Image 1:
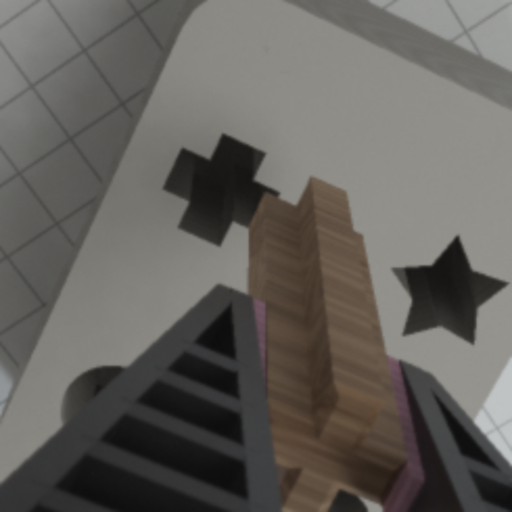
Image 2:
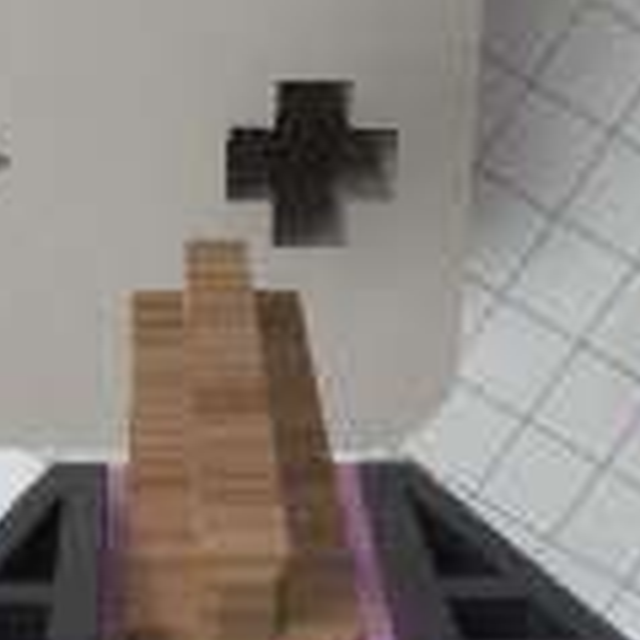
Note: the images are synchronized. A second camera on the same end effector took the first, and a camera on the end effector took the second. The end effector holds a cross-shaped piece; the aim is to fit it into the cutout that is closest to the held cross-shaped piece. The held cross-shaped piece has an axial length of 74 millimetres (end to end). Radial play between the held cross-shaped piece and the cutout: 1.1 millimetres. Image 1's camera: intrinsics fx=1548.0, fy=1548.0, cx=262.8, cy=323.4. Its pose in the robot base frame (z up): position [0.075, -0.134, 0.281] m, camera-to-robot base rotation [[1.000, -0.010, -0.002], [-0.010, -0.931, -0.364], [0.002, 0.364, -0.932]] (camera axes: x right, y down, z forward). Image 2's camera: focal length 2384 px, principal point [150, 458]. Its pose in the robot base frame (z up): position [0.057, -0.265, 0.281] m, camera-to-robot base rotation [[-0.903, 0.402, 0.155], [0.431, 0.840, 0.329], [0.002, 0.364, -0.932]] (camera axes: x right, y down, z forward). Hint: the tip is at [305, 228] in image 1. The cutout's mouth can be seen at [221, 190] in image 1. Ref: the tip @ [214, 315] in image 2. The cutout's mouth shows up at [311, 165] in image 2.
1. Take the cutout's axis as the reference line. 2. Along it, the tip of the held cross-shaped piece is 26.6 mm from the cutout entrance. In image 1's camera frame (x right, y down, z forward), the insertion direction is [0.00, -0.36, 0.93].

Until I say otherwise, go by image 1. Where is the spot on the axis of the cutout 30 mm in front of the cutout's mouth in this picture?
[216, 251]
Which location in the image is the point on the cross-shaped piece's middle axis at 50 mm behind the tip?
[317, 364]
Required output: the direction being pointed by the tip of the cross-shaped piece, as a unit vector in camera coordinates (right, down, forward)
[0.00, -0.36, 0.93]
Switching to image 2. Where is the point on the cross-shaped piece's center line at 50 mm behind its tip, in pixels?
[233, 525]
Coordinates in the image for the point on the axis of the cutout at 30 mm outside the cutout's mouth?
[333, 248]
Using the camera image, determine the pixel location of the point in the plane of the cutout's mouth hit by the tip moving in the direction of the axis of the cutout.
[207, 235]
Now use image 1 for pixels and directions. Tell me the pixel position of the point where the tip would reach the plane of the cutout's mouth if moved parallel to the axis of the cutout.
[301, 176]
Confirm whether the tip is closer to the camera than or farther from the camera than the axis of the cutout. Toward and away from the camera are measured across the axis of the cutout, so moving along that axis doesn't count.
Closer
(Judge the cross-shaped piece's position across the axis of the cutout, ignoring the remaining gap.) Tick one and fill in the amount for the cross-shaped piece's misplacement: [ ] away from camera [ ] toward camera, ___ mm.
Toward camera, 2 mm
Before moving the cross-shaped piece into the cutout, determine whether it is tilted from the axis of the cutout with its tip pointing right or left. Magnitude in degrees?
0°
